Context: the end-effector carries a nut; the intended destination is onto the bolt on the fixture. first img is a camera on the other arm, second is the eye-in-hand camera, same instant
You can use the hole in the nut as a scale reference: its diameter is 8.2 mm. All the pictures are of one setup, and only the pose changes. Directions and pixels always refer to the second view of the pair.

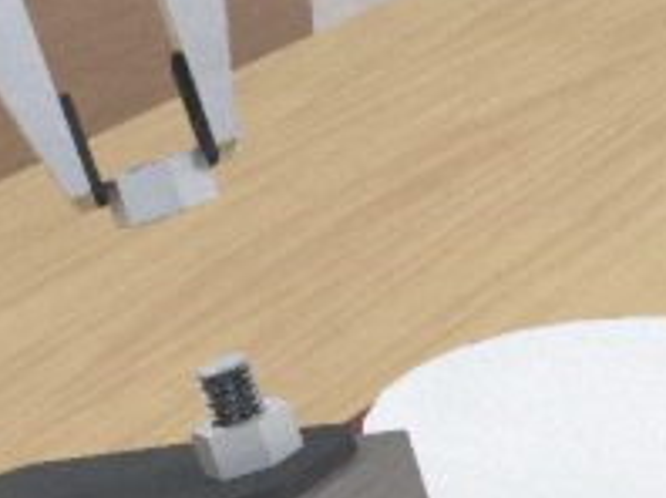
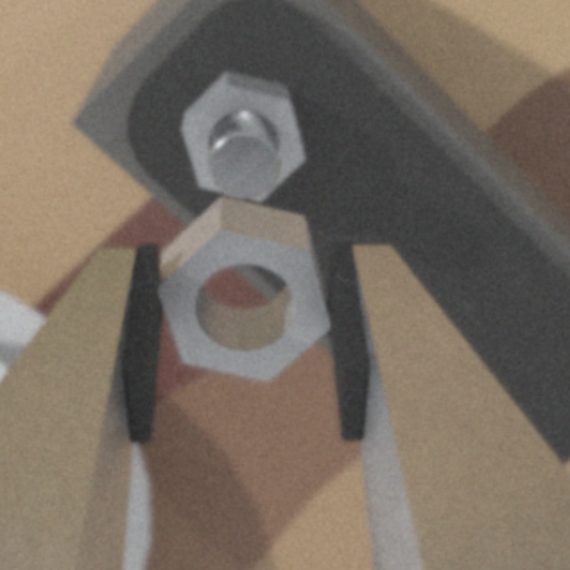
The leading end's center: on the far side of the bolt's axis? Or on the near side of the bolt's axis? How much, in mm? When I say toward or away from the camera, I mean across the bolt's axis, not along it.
Far side, 2.1 mm
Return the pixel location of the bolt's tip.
(244, 167)
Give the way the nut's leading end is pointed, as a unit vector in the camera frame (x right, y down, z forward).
[0.00, -0.37, 0.93]

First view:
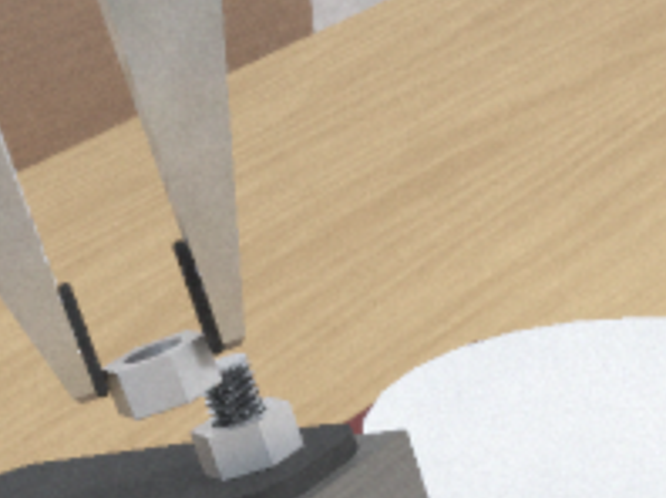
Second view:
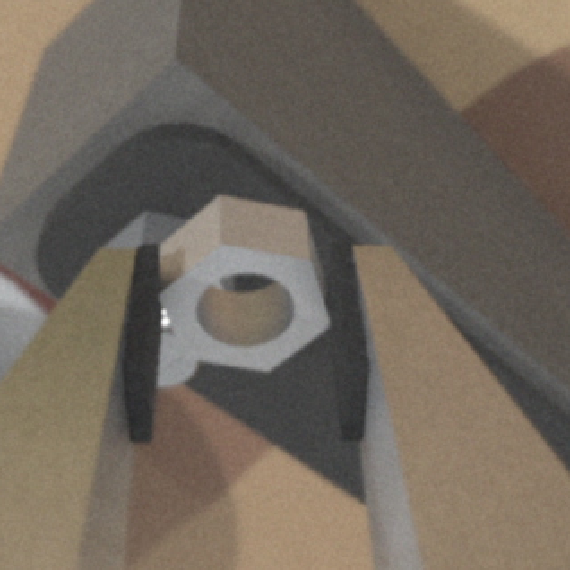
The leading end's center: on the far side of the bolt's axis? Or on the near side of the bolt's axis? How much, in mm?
Near side, 13.5 mm
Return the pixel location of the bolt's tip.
(158, 360)
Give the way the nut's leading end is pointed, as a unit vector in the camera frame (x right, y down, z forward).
[-0.03, -0.56, 0.83]
